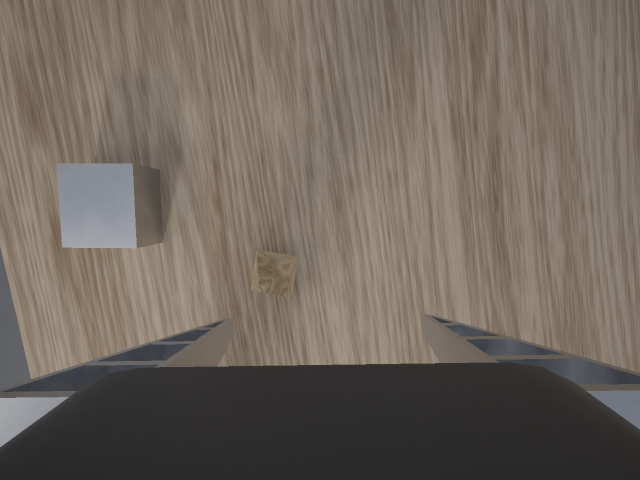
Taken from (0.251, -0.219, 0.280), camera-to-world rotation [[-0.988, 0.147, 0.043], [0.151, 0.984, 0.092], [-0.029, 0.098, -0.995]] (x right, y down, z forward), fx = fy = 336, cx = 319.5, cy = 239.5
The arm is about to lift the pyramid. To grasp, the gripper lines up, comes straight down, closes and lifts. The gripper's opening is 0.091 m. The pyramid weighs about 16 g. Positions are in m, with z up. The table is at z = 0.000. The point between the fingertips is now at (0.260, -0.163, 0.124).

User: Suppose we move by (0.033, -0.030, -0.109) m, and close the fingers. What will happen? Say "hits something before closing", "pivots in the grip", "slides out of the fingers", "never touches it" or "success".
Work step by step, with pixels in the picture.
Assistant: Open fingertips: (225, 248) and (338, 245)
Their height above the table: 0.015 m
Way in: clear.
Between the pads: nothing. They close 0.004 m to the side of it.
Answer: never touches it

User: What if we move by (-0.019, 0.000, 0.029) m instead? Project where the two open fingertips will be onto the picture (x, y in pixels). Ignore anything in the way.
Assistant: (259, 346) and (492, 342)

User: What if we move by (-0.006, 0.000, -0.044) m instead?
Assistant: (262, 300) and (412, 297)

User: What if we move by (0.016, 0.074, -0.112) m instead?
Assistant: (268, 367) and (377, 365)

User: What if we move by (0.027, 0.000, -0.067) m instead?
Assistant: (223, 297) and (355, 295)

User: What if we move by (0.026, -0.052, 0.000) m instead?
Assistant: (159, 228) and (352, 223)

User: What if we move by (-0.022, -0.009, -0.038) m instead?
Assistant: (285, 285) and (440, 281)

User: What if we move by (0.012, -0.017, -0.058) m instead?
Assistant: (236, 272) and (375, 269)

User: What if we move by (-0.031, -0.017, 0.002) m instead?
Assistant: (290, 284) and (487, 280)
